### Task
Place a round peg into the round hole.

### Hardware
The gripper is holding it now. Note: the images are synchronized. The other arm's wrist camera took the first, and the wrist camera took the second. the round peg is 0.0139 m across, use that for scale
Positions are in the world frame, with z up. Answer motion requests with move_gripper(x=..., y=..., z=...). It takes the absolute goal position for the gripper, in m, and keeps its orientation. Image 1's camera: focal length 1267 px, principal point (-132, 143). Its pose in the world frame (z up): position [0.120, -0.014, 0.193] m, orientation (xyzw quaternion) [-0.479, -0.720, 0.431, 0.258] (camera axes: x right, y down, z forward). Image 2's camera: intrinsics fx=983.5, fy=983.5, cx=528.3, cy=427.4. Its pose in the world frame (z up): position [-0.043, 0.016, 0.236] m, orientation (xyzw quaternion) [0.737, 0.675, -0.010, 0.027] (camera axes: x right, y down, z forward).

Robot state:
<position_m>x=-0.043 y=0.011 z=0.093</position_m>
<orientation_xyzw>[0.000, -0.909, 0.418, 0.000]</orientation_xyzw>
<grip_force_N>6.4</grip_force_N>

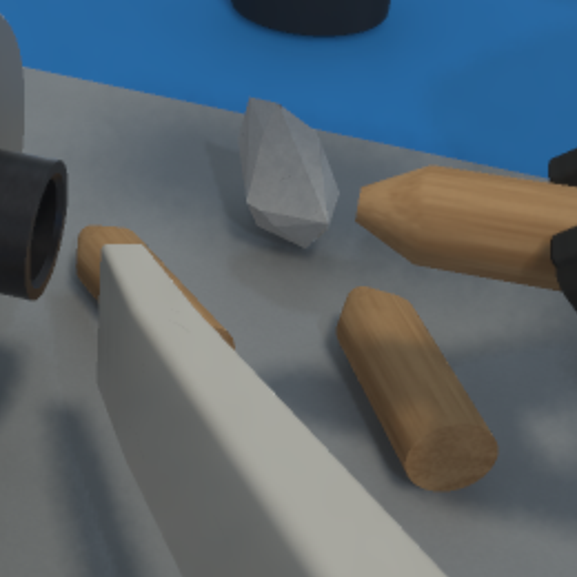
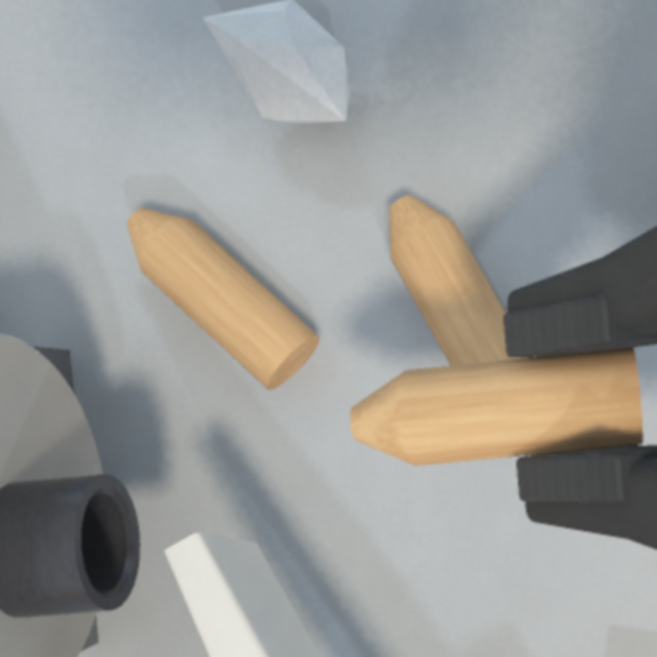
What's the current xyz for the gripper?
x=-0.043 y=0.011 z=0.093
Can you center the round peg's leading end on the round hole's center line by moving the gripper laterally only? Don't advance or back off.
move_gripper(x=-0.028, y=0.011, z=0.088)
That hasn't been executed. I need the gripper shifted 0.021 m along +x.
move_gripper(x=-0.022, y=0.011, z=0.093)
